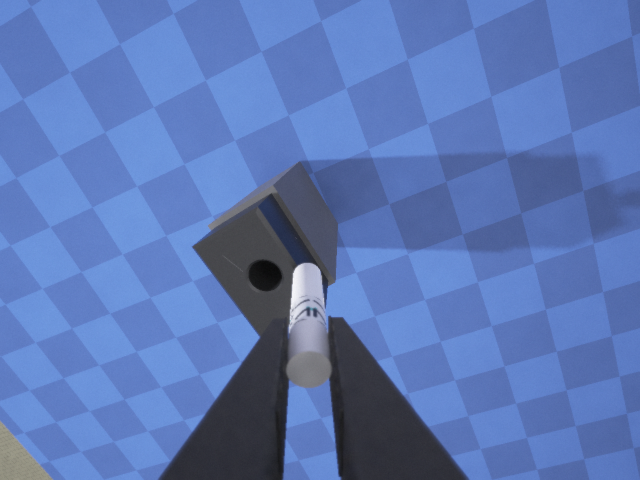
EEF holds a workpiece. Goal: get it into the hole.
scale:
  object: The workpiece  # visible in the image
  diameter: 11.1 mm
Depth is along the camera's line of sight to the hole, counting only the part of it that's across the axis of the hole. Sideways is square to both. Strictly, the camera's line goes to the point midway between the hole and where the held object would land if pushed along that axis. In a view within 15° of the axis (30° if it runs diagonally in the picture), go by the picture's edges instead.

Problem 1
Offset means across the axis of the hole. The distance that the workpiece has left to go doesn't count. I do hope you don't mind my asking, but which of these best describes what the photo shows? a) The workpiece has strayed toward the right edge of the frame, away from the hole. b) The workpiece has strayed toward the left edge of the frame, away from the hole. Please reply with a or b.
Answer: a
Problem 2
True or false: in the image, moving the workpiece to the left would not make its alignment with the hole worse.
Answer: True
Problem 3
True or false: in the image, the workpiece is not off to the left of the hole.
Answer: True
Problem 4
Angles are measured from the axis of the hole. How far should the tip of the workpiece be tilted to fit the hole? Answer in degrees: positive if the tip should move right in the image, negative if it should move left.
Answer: +6°
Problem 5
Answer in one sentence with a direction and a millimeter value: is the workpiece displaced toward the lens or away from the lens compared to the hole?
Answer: It is displaced 7.9 mm toward the lens.
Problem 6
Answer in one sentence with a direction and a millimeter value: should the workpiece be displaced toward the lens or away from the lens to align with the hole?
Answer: It should be displaced 7.9 mm away from the lens.
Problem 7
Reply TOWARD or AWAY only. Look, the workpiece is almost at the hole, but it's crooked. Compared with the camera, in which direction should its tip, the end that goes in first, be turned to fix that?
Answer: TOWARD
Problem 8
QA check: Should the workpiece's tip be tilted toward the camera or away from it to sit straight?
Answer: The tip should be tilted 2° toward the camera.
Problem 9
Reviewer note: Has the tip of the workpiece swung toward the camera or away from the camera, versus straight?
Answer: The tip has swung 2° away from the camera.
